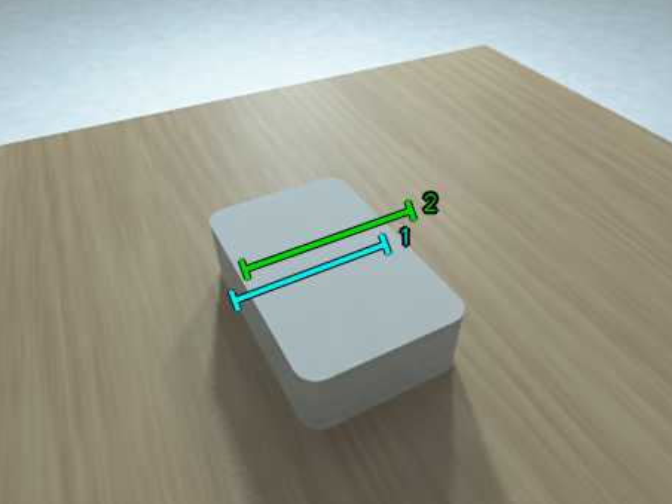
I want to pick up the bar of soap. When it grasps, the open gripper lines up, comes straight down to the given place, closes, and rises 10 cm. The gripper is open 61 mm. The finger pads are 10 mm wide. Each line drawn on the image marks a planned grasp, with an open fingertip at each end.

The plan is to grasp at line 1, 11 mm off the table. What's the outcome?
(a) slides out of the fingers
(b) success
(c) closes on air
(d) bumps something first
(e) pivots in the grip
b
